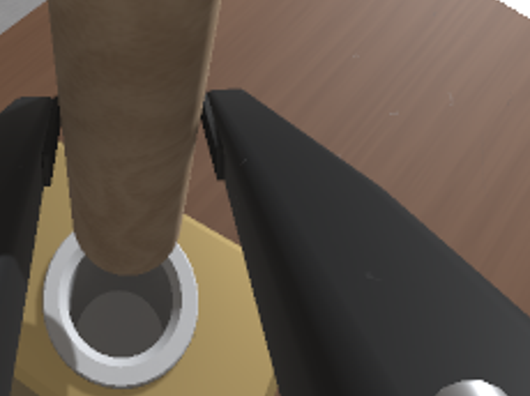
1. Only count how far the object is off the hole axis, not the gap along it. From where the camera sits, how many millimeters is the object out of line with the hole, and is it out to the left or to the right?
1.0 mm, to the right
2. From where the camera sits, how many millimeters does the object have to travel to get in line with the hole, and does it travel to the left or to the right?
1.0 mm, to the left
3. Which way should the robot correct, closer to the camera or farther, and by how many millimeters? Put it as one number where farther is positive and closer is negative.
-10.8 mm
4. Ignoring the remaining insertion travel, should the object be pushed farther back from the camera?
No.
